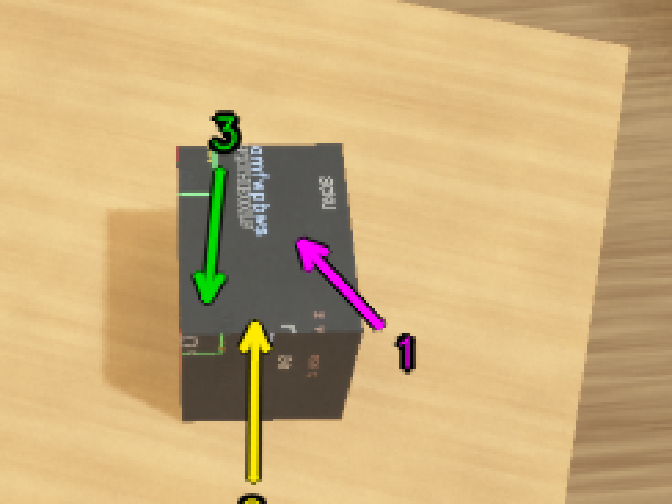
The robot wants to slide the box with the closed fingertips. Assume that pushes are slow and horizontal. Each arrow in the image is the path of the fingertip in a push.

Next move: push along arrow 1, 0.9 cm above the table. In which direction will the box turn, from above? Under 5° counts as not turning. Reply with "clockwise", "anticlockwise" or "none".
anticlockwise
